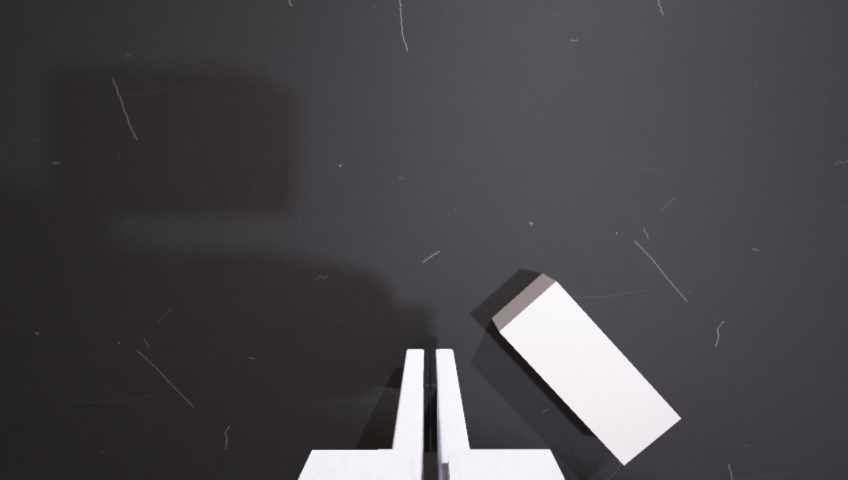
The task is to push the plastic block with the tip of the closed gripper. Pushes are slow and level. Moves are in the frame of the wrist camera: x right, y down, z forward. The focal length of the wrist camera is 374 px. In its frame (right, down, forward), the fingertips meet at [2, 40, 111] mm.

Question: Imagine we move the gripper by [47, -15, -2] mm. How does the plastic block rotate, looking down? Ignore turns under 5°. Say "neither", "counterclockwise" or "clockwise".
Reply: clockwise

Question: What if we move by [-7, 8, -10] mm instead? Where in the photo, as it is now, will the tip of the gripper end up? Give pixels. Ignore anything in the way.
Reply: [405, 419]
